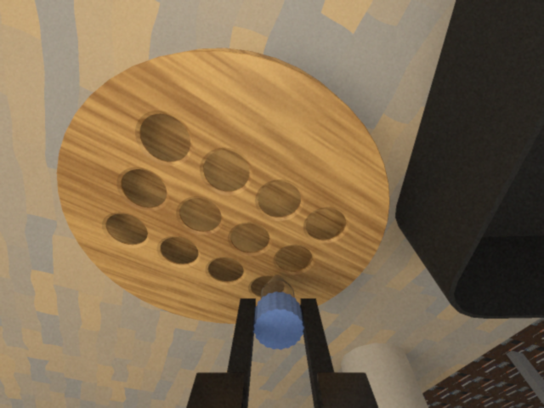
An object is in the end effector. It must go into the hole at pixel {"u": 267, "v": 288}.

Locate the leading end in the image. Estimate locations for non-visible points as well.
(277, 277)
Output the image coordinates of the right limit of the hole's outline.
(284, 288)
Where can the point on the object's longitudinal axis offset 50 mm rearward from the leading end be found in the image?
(278, 329)
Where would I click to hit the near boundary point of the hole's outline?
(267, 277)
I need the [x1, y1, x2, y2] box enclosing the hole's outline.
[250, 277, 284, 299]
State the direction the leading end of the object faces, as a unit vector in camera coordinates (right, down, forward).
[0.00, -0.30, 0.95]
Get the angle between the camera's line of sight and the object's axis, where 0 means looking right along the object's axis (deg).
33.1°
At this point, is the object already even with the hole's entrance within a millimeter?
Yes
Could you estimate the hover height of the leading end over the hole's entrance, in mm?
1 mm
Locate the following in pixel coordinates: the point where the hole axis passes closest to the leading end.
(267, 289)
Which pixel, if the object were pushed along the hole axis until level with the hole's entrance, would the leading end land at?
(277, 276)
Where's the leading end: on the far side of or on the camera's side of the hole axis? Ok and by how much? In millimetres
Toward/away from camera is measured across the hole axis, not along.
Camera's side, 13 mm
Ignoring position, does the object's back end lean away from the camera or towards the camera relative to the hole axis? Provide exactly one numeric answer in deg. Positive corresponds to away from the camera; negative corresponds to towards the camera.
-15.7
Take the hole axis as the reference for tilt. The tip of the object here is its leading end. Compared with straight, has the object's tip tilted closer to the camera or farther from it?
Farther from the camera.
